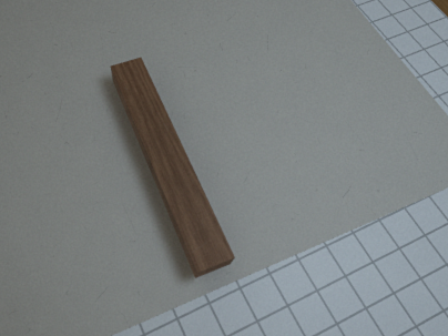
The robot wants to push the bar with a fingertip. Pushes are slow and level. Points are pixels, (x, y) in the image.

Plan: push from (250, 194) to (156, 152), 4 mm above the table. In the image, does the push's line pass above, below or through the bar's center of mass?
Through it

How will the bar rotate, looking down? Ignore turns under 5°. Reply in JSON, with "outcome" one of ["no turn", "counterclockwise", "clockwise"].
{"outcome": "no turn"}
